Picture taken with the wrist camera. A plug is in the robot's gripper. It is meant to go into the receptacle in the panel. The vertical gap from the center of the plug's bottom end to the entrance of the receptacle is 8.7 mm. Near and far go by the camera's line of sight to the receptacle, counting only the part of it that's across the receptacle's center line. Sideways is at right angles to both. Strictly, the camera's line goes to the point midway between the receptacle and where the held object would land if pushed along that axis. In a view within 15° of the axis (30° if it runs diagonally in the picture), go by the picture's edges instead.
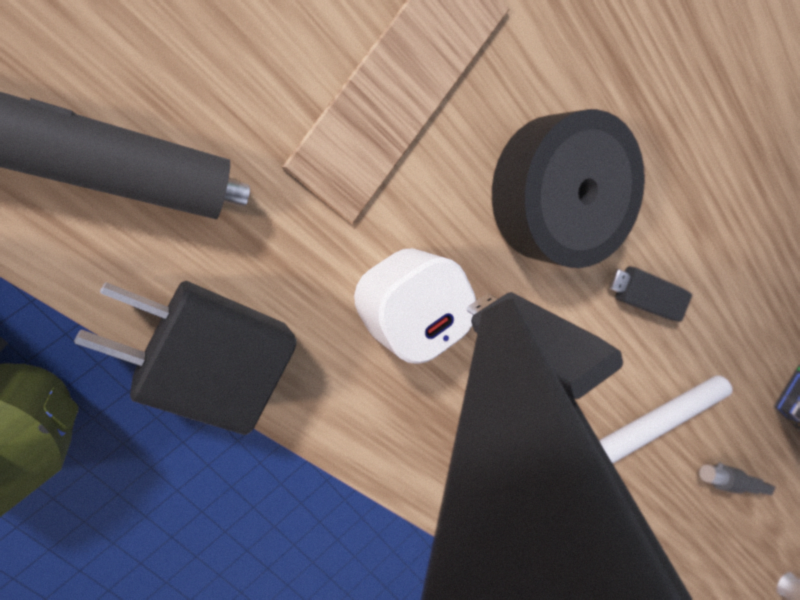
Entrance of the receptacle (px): [439, 326]
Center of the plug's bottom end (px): [478, 302]
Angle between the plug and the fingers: 30°
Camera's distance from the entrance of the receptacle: 14.7 cm
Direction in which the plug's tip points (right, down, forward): [-0.41, -0.32, 0.85]
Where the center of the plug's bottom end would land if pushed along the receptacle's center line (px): [462, 296]
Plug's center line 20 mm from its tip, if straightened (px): [524, 321]
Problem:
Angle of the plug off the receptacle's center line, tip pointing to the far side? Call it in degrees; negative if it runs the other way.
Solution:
-3
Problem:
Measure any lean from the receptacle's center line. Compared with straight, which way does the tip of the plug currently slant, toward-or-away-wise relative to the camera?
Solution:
Toward the camera
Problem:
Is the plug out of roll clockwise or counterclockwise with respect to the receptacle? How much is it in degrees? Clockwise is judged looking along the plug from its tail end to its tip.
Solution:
Clockwise, 2°
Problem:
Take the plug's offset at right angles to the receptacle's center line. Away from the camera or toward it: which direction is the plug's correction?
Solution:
Toward the camera.
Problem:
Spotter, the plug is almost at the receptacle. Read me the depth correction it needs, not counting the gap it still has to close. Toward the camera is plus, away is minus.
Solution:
+2 mm
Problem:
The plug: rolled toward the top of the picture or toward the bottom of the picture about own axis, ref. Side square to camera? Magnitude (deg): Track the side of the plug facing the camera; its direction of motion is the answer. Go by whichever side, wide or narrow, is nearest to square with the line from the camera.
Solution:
Up, 32°
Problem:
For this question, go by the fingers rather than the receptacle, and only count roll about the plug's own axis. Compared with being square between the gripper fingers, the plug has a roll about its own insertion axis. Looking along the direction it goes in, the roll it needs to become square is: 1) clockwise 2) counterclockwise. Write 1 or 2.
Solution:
2
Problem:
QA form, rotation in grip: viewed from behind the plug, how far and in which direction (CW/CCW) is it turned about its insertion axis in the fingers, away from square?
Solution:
13° CW
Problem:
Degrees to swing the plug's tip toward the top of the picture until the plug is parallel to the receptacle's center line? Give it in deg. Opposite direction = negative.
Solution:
-5
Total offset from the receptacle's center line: 0.011 m
